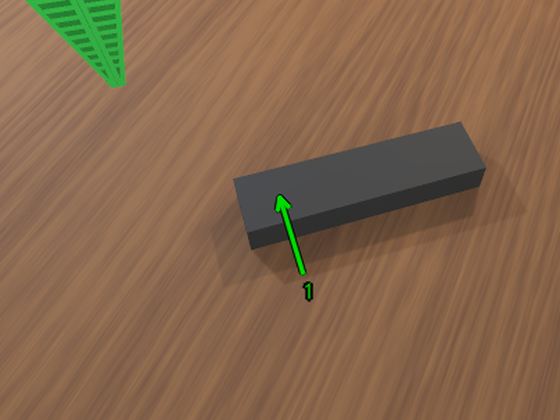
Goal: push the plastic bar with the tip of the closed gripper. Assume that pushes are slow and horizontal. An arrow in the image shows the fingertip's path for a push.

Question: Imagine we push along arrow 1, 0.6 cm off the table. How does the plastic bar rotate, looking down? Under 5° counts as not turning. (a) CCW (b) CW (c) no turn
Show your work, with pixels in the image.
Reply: The push goes from [302, 272] to [279, 197].
In the image, it goes mostly up.
The center of mass is at [360, 182]. Projected to the push's height, it's at [360, 187].
The push's line passes left of the center of mass.
Pushing up, left of the center of mass, turns it clockwise.
Answer: b
